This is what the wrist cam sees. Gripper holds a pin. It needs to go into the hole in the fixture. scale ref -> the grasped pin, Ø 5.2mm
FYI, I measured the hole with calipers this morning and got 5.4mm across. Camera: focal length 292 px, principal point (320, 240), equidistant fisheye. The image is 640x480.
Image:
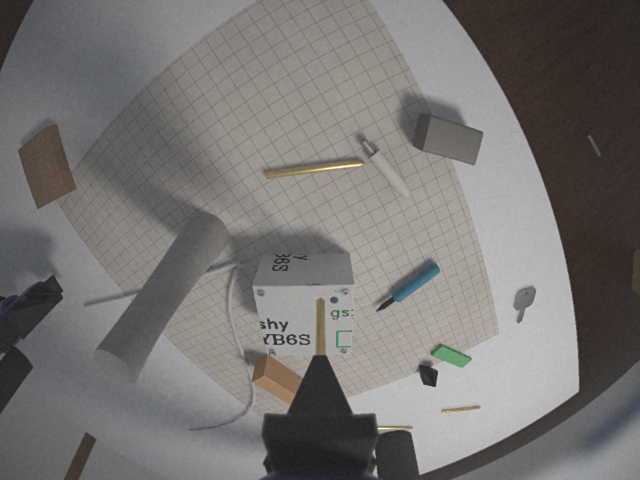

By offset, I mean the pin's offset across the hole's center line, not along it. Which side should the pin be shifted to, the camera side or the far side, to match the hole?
The far side, 8.1 mm.
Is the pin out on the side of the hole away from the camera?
No
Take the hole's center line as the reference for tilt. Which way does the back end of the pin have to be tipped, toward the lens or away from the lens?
Away from the lens
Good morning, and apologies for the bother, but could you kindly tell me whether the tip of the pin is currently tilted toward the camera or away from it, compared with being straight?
Away
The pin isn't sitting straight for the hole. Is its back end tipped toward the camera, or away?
Toward
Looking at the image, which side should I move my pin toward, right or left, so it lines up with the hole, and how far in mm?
Right, 8.5 mm
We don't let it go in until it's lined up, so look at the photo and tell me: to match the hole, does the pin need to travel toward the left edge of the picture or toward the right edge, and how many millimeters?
Toward the right edge, 8.5 mm
